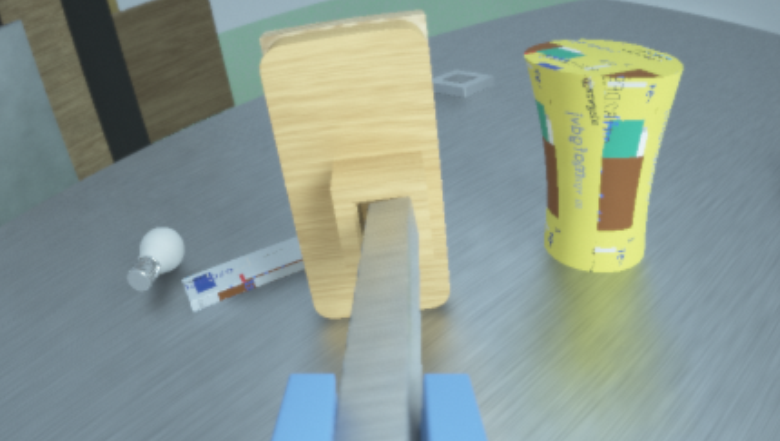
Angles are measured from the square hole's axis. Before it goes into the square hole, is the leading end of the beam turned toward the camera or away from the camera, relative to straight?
away
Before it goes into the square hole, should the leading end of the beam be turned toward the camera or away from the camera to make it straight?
toward
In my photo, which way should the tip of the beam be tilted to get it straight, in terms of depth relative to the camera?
Toward the camera
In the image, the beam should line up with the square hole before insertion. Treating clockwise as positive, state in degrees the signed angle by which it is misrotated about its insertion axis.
-6°
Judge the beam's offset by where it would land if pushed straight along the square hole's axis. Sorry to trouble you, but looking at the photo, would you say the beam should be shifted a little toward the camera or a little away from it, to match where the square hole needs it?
away
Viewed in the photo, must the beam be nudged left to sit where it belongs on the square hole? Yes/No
Yes
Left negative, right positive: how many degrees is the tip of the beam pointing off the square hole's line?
3°
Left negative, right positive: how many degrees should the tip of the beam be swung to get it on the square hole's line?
-3°
